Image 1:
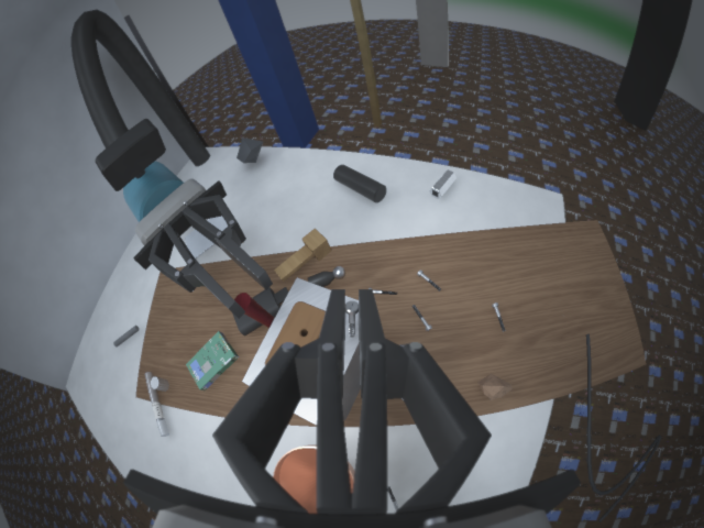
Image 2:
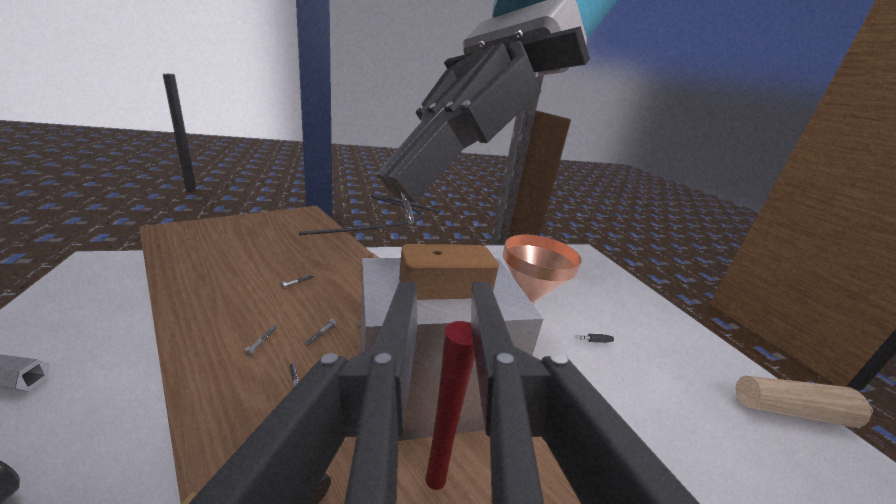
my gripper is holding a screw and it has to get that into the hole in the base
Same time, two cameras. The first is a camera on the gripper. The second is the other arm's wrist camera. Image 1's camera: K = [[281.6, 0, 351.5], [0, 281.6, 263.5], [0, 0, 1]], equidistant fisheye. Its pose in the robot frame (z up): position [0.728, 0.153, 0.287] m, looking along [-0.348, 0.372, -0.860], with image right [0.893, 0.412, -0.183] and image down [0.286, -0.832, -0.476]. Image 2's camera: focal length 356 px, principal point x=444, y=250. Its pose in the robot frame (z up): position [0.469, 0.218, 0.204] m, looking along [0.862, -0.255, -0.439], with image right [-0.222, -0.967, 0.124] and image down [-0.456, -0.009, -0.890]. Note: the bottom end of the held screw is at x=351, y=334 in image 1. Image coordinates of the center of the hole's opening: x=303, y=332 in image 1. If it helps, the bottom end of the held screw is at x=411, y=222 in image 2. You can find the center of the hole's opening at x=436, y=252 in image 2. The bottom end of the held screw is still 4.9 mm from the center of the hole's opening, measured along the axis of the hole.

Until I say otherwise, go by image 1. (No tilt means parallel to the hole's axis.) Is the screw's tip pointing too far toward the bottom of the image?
Yes
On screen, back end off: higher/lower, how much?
Higher, 15.0°
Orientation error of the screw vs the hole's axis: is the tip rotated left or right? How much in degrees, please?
left, 10.2°
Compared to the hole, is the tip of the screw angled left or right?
Left.
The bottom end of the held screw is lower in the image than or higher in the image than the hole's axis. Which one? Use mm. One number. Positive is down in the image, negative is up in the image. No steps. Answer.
4
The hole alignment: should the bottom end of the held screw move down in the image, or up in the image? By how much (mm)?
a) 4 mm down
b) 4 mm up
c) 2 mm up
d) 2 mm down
b
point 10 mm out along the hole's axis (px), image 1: x=298, y=328
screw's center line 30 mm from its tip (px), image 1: x=351, y=307
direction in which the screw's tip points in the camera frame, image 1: [0.00, 0.69, 0.72]
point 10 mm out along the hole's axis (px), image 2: x=438, y=236
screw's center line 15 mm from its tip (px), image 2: x=406, y=200
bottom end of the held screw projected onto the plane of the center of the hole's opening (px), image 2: x=410, y=229
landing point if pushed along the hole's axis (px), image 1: x=353, y=336
